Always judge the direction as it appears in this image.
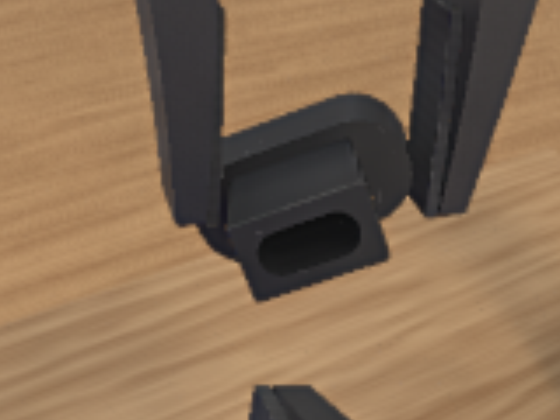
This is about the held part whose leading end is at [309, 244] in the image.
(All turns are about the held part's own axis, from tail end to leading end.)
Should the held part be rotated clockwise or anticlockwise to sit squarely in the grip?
Clockwise
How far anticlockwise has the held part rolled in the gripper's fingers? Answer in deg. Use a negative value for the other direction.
22.5
